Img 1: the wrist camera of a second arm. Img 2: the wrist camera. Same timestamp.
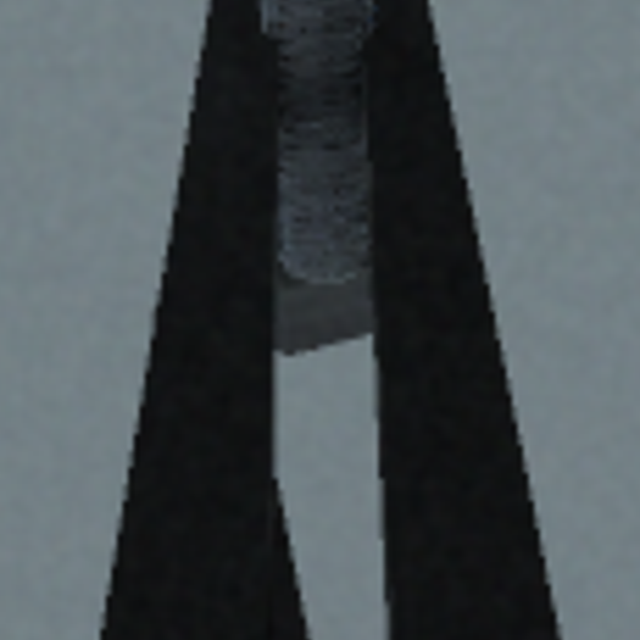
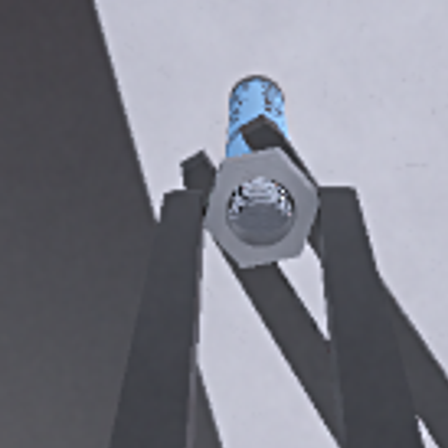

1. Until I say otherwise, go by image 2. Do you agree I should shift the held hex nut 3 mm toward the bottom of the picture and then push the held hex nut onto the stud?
Yes. It's already straight, so go ahead.
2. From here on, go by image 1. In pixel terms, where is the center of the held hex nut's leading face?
[301, 224]
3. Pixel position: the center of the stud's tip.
[328, 250]
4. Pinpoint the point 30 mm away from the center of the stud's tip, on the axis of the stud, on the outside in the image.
[345, 611]
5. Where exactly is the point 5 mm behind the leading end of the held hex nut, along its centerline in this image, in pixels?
[305, 292]
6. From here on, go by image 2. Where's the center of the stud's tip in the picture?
[260, 230]
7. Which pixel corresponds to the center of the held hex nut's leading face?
[260, 200]
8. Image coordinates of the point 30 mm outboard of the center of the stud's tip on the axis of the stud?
[264, 326]
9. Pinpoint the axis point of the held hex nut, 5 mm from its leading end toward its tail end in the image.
[260, 212]
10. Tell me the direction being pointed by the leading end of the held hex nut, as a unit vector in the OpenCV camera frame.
[0.01, -0.13, 0.99]
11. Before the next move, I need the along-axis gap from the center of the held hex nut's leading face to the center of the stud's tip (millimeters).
0
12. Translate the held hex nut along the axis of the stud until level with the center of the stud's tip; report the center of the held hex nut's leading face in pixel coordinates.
[260, 200]
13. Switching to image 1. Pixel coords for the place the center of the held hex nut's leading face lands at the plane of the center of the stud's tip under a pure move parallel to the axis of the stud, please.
[301, 222]
